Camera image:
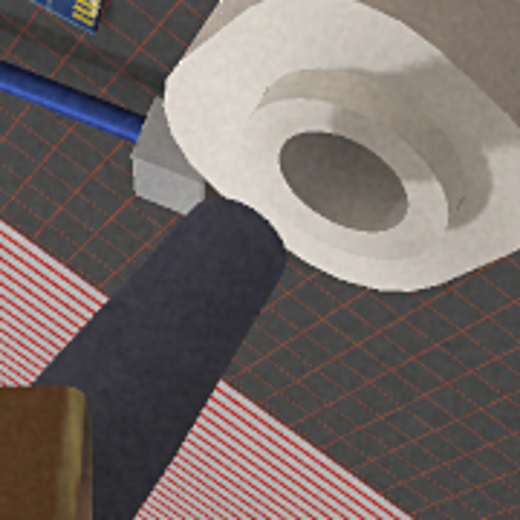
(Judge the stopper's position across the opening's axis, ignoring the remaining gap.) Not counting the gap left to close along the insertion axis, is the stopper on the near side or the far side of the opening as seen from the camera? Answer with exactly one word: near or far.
near
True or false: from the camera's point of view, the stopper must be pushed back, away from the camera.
True
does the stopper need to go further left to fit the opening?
no
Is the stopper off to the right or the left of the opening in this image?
The left
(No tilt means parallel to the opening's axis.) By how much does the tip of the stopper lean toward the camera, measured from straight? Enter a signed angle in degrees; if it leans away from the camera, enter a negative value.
-9°
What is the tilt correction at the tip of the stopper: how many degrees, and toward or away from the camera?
9° toward the camera
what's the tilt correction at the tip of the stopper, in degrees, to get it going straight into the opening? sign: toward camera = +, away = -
+9°
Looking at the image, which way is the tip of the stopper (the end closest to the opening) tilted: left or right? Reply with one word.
right
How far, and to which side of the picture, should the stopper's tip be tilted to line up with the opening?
4° to the left
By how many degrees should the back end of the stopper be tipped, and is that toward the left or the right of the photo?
4°, toward the right.
